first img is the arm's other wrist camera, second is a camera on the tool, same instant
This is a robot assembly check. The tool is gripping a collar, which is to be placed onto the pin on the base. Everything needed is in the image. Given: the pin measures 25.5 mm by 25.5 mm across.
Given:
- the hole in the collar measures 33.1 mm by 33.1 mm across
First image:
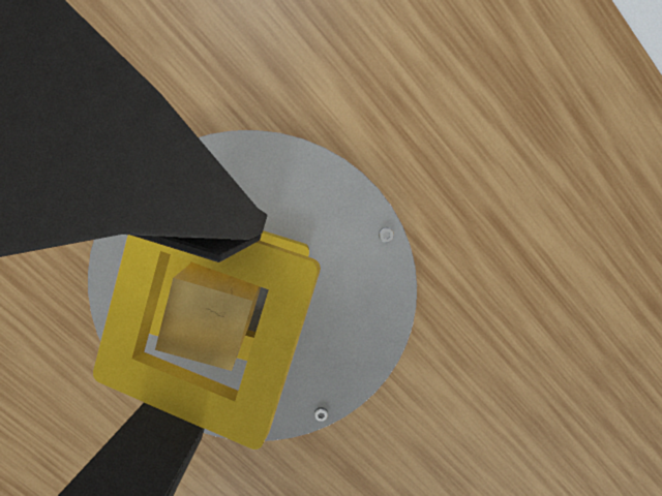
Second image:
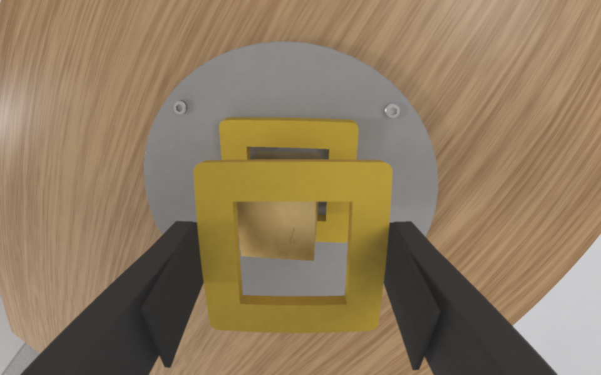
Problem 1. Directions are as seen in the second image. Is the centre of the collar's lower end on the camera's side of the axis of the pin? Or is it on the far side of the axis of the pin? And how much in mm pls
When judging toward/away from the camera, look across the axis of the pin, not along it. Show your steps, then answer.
The second image: leading end at [293, 249], pin at [275, 227]
The first image: leading end at [207, 320], pin at [203, 325]
Let g be the gap along the axis, d the offset away from the second image's camera, and s the offset to the right in the second image
s ≈ 6.9 mm
In the second image it looks 5.0 mm out along the axis: 0.56 g + 0.83 d - 0.05 s = 5.0
In the first image it looks 0.1 mm across the axis (right is positive): 1.0 d - 0.09 s = 0.1
Solving: g = 8.5 mm, d = 0.7 mm
=> Far side, 0.7 mm
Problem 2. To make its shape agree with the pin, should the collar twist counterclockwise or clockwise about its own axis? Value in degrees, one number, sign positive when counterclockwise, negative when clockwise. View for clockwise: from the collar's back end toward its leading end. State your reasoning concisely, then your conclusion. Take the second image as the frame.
Across its leading end, its midline runs from [205, 247] to [382, 248]
Matched to the pin, that would run from [205, 246] to [381, 249]
So it's rolled about 1° counterclockwise
=> -1
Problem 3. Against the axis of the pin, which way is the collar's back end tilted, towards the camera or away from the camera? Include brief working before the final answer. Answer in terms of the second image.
If it were straight, the collar would be seen about 37° from end-on
It's seen about 23° from end-on
Its back end leans 37 - 23 = 14° towards the camera, so its leading end points away from the camera
=> Towards
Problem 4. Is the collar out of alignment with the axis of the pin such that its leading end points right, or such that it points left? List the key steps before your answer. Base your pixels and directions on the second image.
Leading end at [293, 249]
10 mm back along its center line: [292, 263]
If it were straight, that would be at [289, 270]
The difference has a component of 1.1 px right
At about 3.61 px/mm, that's 1.1 / 3.61 = 0.3 mm
Its back end leans asin(0.3 / 10) = 2° that way, so its leading end points left
=> Left
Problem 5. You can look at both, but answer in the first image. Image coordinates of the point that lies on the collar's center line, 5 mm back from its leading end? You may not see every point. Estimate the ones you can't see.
[198, 324]
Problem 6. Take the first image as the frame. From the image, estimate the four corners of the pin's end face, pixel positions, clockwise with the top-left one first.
[173, 277], [252, 300], [231, 371], [154, 350]
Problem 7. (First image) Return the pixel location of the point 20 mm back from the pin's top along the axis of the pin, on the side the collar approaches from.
[181, 358]
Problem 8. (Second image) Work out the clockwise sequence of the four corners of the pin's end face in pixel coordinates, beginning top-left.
[234, 190], [316, 194], [313, 260], [241, 256]
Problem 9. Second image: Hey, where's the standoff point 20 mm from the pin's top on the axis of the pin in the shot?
[264, 266]
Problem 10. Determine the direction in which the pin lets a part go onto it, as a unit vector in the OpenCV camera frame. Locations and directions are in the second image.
[0.08, -0.43, 0.90]
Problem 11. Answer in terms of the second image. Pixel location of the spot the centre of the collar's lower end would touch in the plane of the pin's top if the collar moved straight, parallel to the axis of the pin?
[295, 234]
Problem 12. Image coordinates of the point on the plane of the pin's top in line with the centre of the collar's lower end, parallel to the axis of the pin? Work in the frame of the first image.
[214, 308]
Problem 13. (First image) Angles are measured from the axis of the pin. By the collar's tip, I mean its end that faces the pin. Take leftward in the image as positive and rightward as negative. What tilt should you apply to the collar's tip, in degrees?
11°
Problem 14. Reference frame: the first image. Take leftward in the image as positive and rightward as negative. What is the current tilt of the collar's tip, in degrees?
-11°
